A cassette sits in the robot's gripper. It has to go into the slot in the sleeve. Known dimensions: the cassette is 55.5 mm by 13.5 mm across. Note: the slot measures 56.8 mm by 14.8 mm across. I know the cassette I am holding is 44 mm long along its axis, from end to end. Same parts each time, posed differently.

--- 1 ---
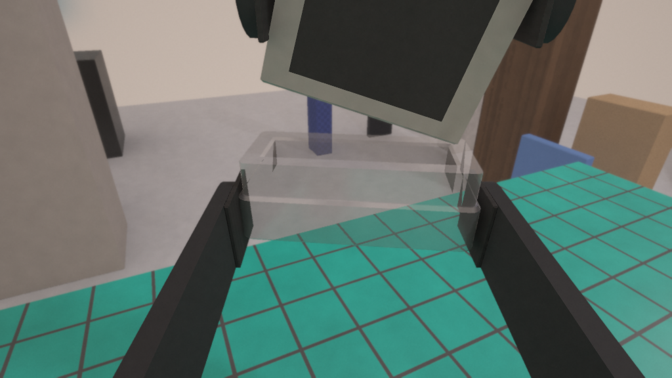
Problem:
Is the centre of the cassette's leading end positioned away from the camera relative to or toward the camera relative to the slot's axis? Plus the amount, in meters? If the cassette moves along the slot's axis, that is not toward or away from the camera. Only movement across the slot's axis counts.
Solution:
toward, 0.0031 m
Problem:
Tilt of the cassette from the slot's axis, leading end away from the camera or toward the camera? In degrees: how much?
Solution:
away, 2°
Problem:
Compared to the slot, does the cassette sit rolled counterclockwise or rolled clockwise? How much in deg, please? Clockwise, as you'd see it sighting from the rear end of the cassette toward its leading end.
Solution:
0°
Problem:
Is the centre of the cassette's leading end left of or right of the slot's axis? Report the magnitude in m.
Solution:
0.0000 m
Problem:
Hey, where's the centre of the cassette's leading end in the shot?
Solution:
(361, 106)
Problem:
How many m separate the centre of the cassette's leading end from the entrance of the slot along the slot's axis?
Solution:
0.0145 m

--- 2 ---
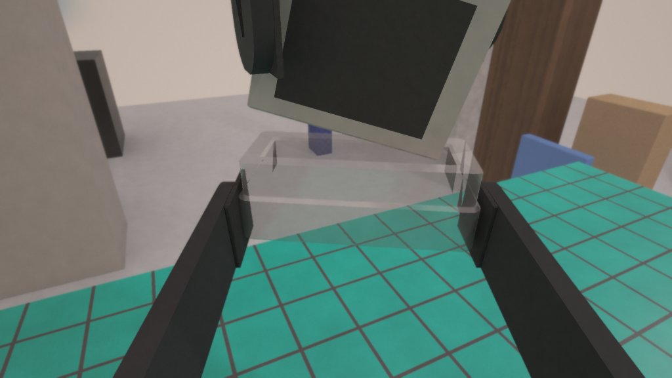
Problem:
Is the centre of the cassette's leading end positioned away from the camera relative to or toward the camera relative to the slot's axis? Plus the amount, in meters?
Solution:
toward, 0.0016 m
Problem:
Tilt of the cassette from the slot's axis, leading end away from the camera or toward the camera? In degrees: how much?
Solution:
away, 1°
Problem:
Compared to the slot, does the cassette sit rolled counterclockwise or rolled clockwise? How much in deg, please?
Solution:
counterclockwise, 1°
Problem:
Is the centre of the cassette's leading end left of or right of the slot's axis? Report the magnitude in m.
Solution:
left, 0.0045 m
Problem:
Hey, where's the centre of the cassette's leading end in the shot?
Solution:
(345, 127)
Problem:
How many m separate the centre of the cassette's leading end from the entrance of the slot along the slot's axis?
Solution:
0.0079 m

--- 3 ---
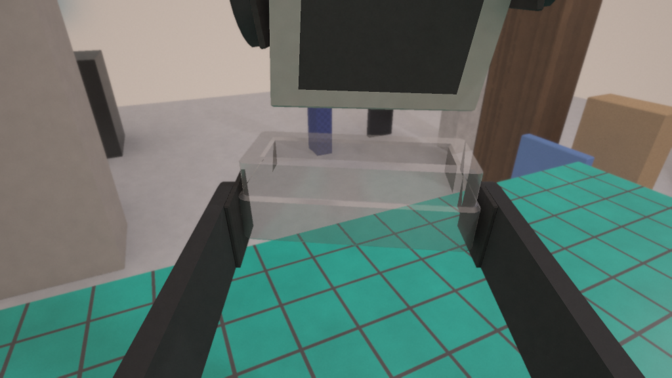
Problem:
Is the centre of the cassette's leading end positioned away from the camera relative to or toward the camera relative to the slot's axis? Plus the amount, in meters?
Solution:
toward, 0.0036 m
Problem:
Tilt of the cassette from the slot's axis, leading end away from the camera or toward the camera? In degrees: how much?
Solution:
away, 6°
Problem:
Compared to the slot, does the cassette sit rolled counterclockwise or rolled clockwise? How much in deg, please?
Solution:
counterclockwise, 14°
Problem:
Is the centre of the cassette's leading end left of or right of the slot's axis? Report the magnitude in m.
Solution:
right, 0.0029 m
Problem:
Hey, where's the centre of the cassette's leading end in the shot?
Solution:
(371, 100)
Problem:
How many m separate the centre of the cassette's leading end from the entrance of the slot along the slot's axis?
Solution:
0.0165 m

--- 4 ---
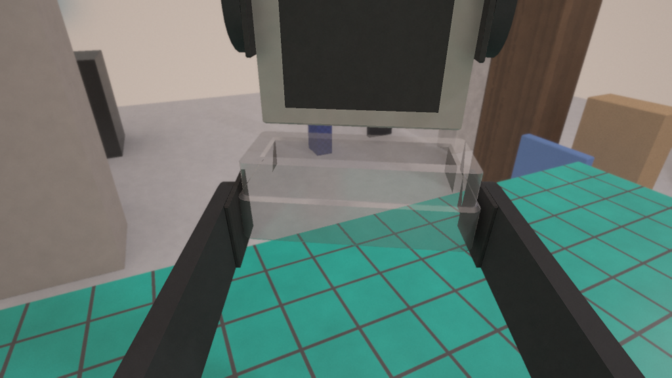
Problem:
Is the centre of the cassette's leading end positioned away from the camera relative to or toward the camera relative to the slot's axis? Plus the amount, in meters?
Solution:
0.0000 m
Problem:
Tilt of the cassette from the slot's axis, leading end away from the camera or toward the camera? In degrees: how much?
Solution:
0°
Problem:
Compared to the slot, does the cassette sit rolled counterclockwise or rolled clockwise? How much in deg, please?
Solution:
0°
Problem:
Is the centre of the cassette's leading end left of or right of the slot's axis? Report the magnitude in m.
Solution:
0.0000 m
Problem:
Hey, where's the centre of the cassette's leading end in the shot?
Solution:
(360, 119)
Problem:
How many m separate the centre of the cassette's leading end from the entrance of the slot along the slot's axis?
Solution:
0.0096 m

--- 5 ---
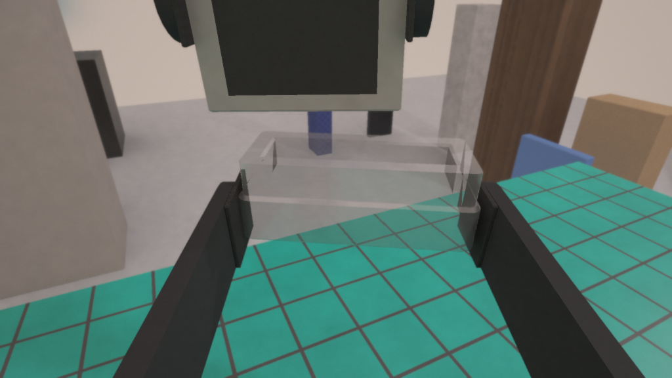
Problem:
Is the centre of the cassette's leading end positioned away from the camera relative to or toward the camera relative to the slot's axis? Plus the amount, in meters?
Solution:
away, 0.0042 m
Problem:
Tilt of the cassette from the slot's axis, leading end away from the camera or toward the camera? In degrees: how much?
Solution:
away, 1°
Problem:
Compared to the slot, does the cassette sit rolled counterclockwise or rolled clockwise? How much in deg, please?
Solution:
counterclockwise, 1°
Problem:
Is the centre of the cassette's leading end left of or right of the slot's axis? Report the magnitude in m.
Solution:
left, 0.0163 m
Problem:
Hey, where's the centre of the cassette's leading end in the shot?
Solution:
(306, 105)
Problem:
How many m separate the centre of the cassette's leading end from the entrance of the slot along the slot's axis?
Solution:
0.0128 m

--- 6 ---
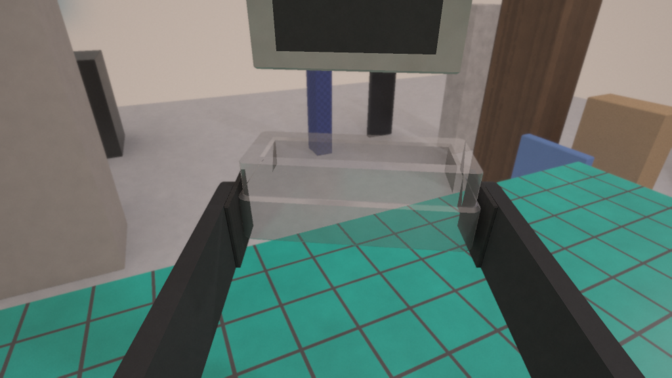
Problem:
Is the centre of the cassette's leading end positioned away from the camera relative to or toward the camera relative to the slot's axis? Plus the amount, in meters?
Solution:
away, 0.0032 m
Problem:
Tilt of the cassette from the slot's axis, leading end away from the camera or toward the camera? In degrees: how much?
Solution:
away, 2°
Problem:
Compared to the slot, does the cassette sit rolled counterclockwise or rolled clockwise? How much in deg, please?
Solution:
clockwise, 1°
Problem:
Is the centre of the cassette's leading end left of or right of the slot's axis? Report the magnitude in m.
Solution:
left, 0.0020 m
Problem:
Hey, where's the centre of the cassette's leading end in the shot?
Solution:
(355, 66)
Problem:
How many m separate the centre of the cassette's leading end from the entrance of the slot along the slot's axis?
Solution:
0.0243 m

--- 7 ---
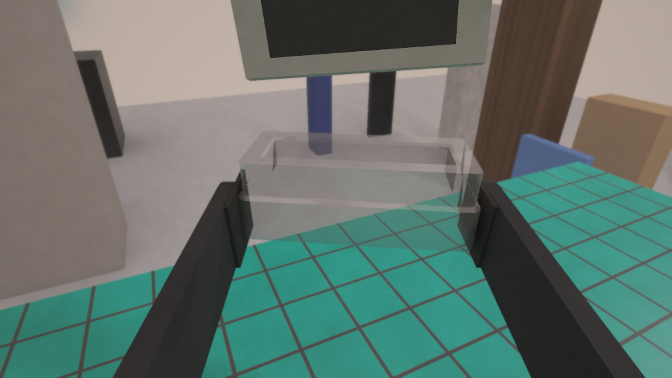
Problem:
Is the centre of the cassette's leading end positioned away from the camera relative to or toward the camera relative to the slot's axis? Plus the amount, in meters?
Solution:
toward, 0.0109 m
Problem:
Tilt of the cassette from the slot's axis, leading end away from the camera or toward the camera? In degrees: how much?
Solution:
0°
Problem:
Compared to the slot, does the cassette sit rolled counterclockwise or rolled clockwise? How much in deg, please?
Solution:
0°
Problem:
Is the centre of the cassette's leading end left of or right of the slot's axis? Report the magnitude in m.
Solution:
left, 0.0001 m
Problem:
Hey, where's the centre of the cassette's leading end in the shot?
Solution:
(362, 68)
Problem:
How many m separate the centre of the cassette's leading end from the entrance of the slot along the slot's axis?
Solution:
0.0264 m

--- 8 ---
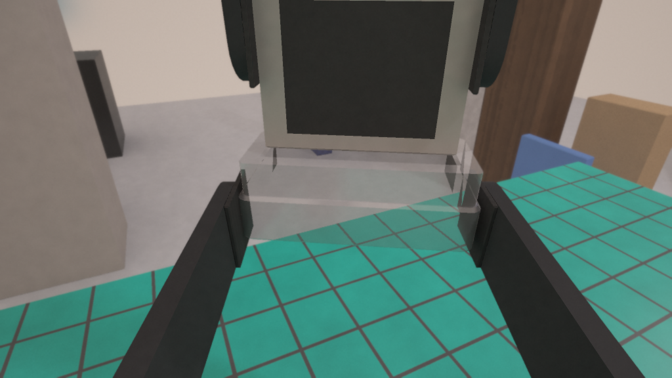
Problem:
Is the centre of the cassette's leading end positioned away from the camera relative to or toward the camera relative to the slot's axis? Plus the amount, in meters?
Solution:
away, 0.0003 m
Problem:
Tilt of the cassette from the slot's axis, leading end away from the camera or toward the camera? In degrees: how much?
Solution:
0°
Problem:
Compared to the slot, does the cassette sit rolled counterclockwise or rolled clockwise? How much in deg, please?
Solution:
0°
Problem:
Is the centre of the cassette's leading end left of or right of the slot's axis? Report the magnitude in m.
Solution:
right, 0.0001 m
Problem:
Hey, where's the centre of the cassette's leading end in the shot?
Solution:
(359, 143)
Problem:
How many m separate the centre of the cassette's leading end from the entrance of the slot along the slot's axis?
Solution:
0.0019 m
